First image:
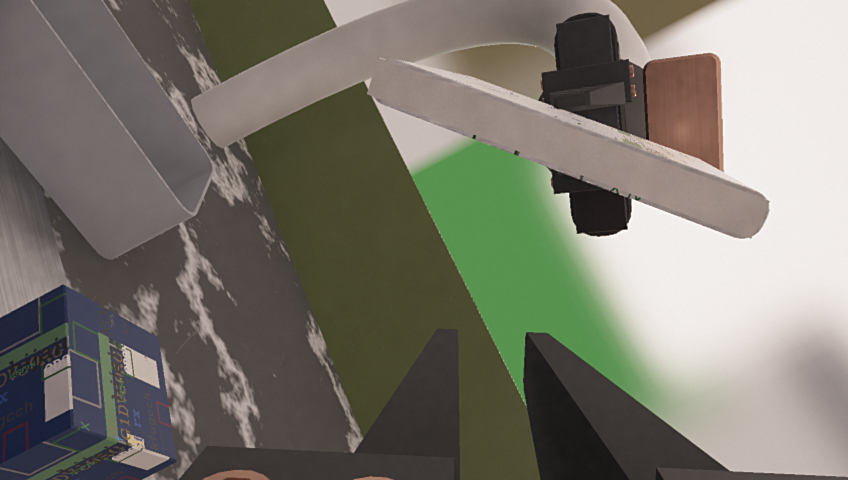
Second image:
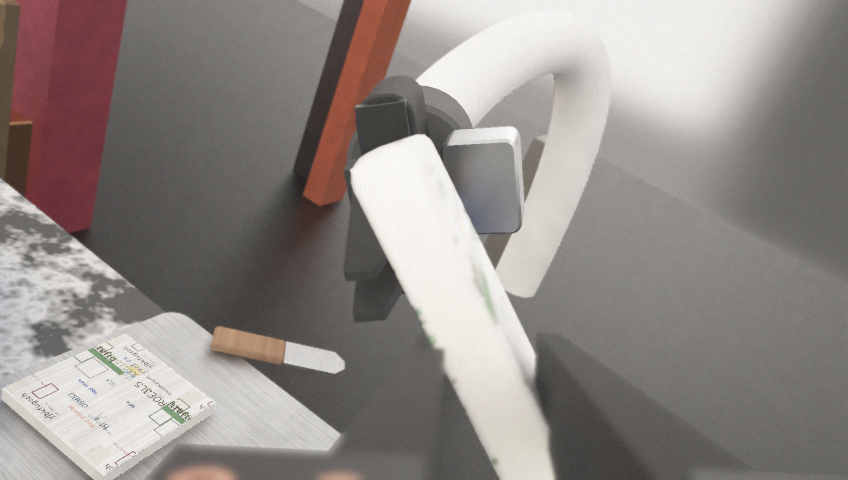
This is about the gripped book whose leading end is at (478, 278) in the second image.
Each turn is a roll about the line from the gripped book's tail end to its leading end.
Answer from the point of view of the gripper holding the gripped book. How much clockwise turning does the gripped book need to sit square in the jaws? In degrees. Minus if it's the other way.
27.5

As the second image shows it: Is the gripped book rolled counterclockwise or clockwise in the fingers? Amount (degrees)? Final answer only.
27.5 deg counterclockwise

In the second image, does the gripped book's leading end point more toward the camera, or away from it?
Away

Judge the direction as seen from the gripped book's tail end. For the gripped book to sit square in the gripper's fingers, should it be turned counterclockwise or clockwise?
Clockwise

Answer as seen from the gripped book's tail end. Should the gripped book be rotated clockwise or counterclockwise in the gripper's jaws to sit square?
Clockwise
